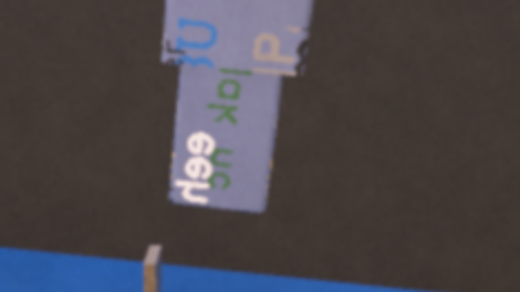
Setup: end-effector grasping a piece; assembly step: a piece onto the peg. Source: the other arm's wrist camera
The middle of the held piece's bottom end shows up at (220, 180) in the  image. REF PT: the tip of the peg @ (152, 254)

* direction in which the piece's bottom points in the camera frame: [-0.04, 0.90, 0.43]
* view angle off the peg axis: 69°

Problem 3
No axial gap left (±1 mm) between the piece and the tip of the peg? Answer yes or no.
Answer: no
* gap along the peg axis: 11.0 mm
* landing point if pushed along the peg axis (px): (219, 252)

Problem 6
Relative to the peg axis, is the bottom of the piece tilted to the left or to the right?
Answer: left

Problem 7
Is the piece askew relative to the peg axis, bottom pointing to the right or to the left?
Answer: left

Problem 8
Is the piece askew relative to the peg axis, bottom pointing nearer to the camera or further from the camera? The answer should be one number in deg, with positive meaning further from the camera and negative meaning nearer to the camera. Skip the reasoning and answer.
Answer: 7

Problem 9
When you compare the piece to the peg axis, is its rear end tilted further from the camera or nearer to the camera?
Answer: nearer

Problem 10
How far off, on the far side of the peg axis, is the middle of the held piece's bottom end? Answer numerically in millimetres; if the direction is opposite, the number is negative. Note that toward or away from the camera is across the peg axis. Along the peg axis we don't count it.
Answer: 1.0

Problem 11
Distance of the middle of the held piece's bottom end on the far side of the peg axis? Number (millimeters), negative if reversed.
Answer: 1.0
